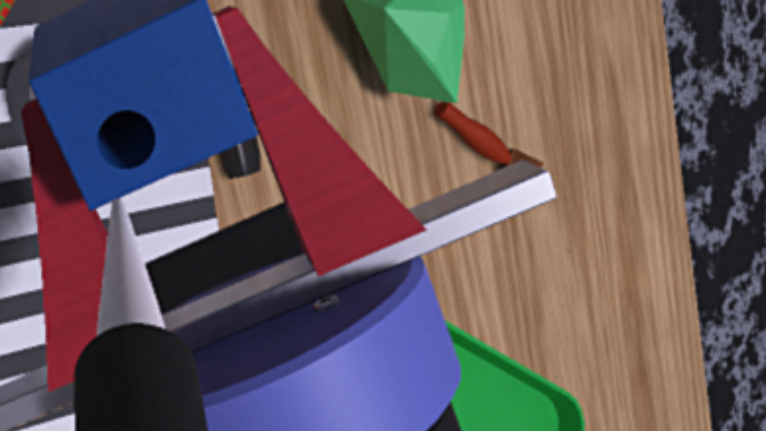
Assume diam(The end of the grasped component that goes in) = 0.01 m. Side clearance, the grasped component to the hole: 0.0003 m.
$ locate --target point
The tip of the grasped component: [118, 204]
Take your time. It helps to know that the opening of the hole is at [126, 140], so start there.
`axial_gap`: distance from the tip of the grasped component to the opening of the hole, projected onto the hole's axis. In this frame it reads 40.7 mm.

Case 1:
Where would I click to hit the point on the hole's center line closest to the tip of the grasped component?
[138, 209]

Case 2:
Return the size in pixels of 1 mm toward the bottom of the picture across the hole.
5.6

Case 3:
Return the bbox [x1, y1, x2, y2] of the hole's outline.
[97, 110, 155, 169]

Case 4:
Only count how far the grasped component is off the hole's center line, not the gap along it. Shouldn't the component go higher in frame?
No

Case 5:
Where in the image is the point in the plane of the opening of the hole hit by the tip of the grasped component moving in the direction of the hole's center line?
[109, 135]

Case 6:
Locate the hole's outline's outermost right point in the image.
[155, 139]

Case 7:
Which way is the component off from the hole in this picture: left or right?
left

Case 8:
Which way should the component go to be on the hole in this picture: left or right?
right

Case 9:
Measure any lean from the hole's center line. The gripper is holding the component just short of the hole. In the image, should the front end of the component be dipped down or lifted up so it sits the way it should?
down

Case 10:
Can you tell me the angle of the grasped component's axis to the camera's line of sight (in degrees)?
22.3 degrees
